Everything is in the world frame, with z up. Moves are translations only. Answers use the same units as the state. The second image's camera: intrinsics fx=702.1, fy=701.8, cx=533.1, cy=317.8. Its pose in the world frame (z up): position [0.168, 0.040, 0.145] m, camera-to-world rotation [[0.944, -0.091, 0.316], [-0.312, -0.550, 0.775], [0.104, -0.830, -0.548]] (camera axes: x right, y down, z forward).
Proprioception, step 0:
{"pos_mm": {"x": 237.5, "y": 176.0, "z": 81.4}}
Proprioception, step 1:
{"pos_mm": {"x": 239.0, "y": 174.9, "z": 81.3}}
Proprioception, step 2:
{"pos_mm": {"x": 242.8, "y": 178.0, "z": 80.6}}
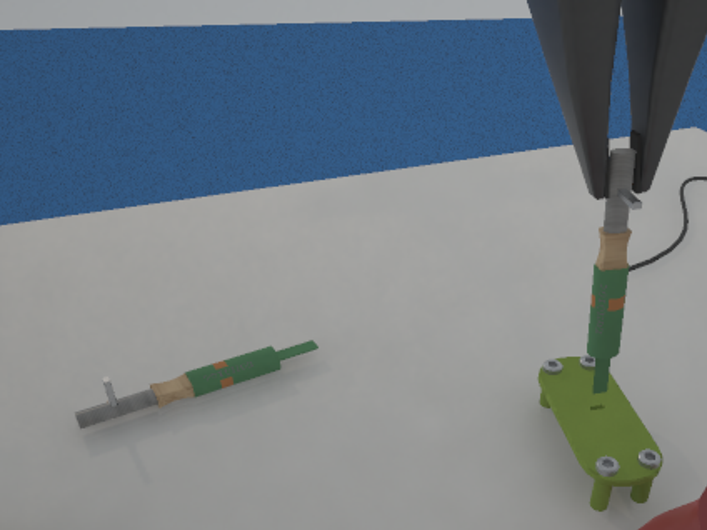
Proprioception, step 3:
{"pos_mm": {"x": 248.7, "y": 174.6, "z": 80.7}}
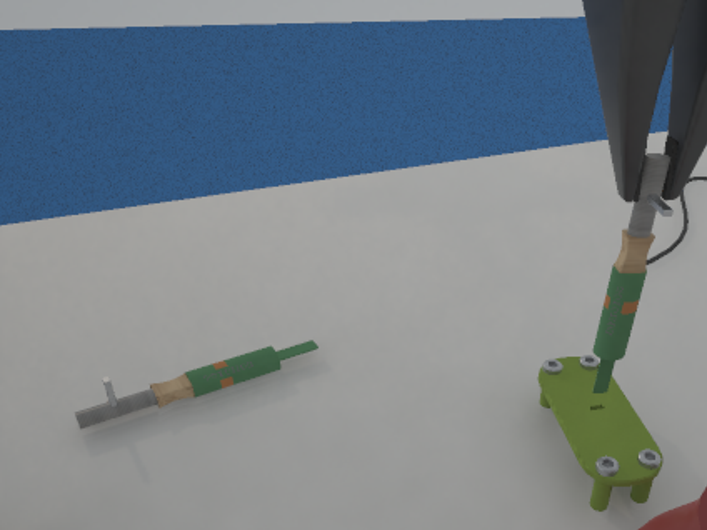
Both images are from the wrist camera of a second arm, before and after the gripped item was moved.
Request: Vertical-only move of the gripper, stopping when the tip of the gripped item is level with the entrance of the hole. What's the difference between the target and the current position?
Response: {"x": 0.0, "y": 0.0, "z": -9.0}
